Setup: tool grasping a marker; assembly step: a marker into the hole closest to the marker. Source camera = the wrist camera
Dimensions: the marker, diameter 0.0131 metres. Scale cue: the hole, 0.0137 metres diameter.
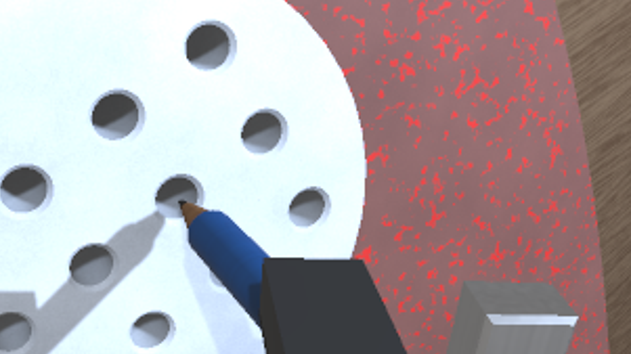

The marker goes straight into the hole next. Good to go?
Yes. It's lined up and straight, so slide it straight in.
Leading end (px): (180, 201)
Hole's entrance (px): (178, 200)
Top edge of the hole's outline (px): (178, 178)
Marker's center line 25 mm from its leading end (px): (212, 234)
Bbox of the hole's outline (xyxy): [156, 178, 199, 220]
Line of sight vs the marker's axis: 30°
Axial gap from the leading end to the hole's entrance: 1.6 mm
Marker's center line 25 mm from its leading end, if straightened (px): (212, 234)
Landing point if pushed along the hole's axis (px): (178, 199)
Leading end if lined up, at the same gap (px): (180, 202)
